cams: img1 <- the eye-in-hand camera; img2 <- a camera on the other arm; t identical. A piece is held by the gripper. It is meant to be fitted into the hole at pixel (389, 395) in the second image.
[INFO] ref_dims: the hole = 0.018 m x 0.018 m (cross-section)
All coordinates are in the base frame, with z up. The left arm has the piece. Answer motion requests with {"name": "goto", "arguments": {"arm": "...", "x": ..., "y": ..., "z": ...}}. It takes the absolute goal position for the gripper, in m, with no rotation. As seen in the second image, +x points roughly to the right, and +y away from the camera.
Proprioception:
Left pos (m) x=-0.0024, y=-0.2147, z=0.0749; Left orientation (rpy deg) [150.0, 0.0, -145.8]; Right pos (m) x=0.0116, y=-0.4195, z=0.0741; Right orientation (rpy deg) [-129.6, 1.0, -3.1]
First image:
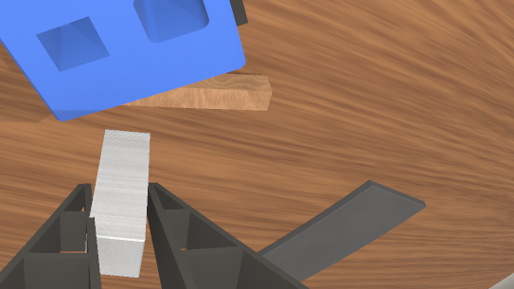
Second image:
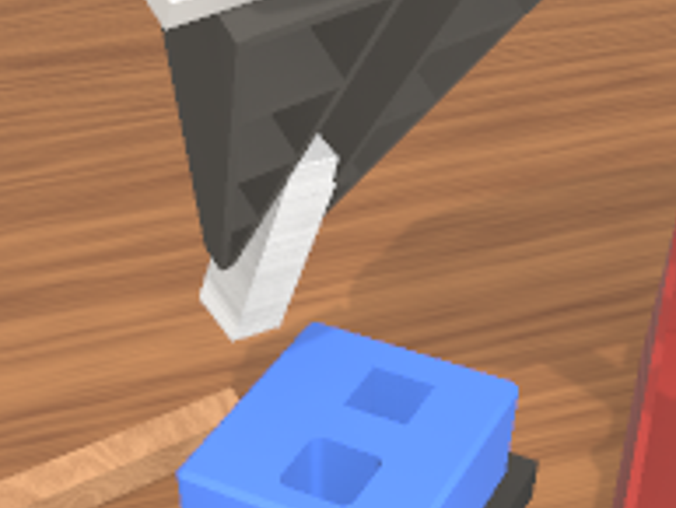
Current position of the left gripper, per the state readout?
x=-0.0024, y=-0.2147, z=0.0749
